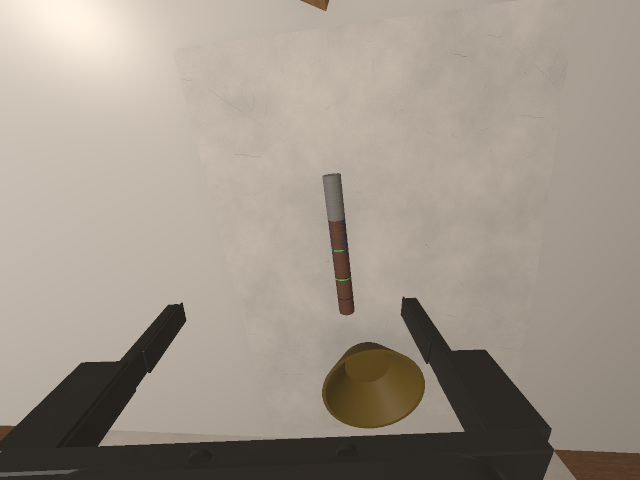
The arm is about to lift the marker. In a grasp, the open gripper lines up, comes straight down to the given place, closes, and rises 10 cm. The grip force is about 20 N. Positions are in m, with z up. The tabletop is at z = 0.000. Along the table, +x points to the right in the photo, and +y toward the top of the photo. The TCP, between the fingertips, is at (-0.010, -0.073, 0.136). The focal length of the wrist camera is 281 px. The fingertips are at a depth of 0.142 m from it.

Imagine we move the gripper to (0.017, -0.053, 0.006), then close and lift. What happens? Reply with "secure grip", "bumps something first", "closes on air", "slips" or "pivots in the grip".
secure grip

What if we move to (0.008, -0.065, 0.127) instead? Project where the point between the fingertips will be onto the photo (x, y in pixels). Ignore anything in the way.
(330, 286)

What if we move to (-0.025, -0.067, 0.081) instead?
(276, 256)
